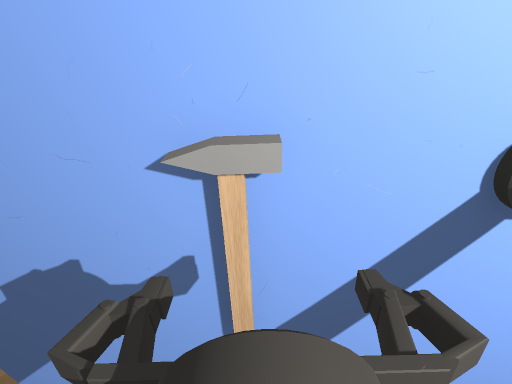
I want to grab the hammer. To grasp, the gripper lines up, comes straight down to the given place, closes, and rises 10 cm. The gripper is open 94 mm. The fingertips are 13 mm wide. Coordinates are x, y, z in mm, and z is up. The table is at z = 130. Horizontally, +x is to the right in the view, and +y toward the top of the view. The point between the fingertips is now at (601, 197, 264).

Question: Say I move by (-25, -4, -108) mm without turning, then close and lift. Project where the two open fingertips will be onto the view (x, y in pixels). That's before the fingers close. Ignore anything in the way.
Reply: (176, 194) and (285, 190)

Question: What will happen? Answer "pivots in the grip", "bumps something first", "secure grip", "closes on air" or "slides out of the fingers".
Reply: closes on air
